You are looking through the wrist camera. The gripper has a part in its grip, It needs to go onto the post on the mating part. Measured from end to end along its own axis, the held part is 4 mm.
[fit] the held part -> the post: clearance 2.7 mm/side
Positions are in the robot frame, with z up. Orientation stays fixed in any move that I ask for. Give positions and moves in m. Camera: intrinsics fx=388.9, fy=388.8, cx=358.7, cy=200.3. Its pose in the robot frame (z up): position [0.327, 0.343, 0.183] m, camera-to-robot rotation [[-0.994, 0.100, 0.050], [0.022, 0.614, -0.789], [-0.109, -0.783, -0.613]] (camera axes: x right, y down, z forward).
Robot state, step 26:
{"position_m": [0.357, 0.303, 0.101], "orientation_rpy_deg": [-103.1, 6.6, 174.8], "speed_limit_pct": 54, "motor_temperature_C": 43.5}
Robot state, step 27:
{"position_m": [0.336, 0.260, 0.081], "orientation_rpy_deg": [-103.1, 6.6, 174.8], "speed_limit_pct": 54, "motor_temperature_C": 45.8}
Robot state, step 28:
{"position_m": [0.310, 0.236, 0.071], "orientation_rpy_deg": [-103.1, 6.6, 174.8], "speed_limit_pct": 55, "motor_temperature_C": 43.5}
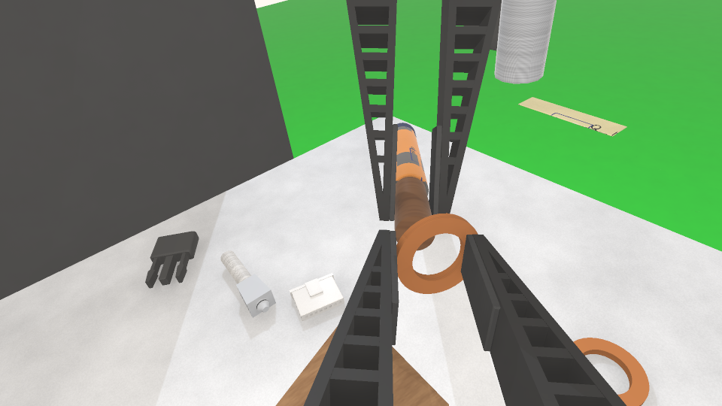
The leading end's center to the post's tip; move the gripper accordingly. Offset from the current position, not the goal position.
[0.007, -0.009, 0.003]
